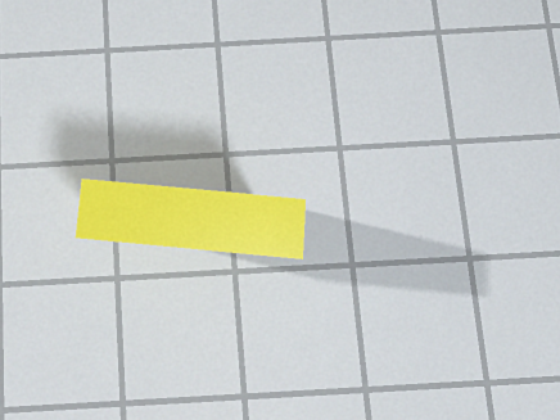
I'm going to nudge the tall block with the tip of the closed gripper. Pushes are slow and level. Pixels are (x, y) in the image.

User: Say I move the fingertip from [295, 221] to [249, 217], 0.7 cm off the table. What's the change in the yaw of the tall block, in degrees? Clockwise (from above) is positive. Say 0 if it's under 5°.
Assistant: 0
